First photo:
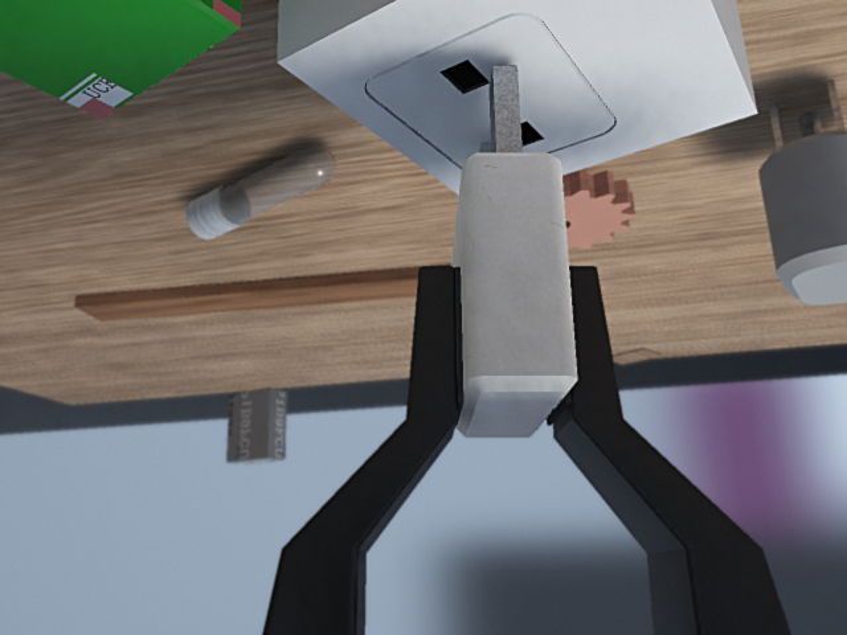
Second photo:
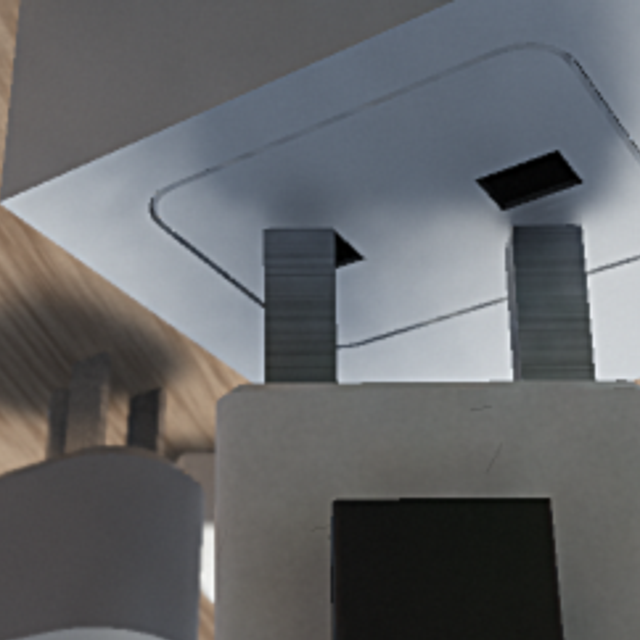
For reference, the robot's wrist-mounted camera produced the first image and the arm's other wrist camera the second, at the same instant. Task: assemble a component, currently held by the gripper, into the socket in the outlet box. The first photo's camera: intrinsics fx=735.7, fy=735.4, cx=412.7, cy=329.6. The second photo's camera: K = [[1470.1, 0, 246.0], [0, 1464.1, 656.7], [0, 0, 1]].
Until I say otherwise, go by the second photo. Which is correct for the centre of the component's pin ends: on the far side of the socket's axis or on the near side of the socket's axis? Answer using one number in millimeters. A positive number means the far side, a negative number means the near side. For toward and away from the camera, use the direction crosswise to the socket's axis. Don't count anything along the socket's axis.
-0.2

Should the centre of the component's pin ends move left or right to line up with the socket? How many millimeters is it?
Left, 0.2 mm

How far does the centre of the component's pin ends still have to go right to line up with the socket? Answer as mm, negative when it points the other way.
-0.2

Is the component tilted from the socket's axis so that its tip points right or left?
Left

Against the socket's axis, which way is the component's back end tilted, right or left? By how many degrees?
Right, 2.3 degrees

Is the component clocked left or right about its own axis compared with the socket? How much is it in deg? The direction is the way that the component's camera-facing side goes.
Right, 34.2 degrees
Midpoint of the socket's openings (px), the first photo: (496, 108)
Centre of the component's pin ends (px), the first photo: (495, 115)
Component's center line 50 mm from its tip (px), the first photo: (507, 385)
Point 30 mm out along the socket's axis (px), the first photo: (506, 262)
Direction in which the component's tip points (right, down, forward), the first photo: [0.00, -0.94, 0.33]
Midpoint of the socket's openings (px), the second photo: (417, 221)
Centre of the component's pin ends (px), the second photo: (420, 236)
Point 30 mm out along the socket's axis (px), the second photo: (417, 525)
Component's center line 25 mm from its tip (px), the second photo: (431, 485)
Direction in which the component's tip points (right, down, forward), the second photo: [0.00, -0.94, 0.33]
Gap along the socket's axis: 1.7 mm
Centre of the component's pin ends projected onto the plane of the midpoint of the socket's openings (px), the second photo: (420, 219)
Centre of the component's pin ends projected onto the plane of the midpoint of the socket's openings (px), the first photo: (495, 107)
